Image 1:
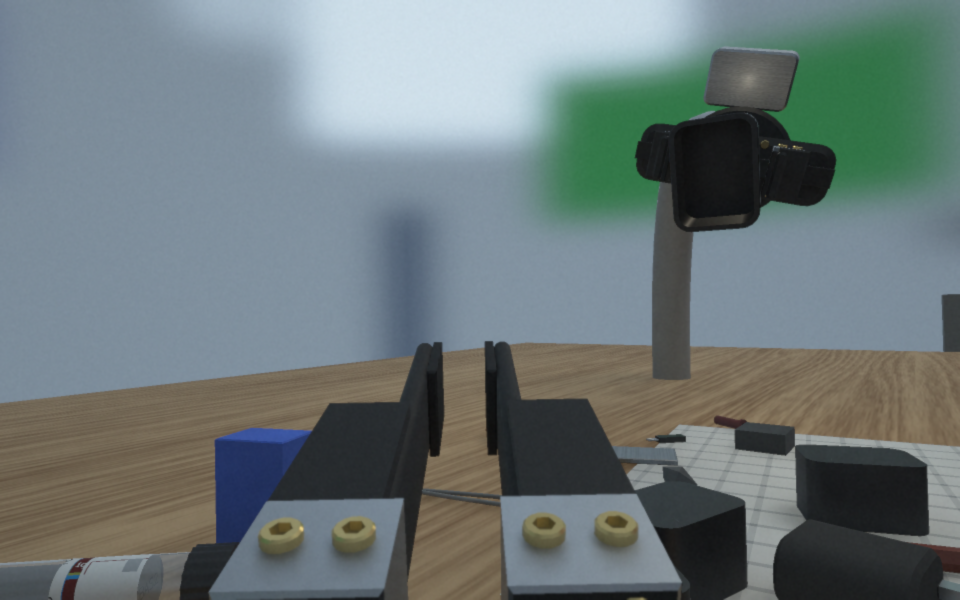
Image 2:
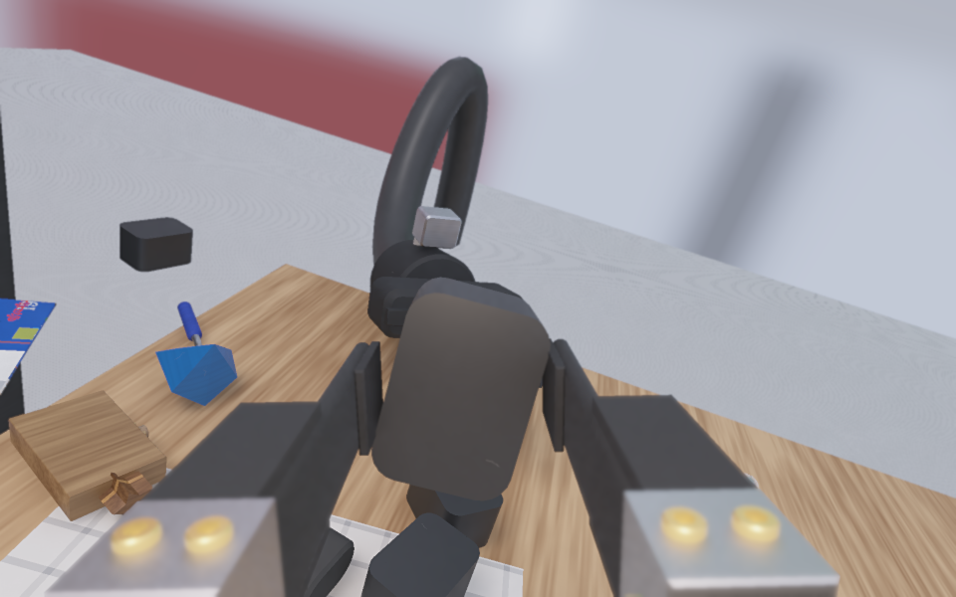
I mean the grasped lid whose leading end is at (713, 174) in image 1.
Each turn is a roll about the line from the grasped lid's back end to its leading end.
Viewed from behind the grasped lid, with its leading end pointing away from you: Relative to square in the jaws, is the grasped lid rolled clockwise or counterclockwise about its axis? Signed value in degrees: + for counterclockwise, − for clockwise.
-16
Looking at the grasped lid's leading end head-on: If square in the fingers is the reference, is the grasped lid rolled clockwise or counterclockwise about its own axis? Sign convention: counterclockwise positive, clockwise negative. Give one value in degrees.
16
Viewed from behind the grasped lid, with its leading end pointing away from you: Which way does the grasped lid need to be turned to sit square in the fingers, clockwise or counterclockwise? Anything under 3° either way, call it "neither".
counterclockwise
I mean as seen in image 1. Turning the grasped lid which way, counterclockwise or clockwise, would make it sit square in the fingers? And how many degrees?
clockwise, 16°
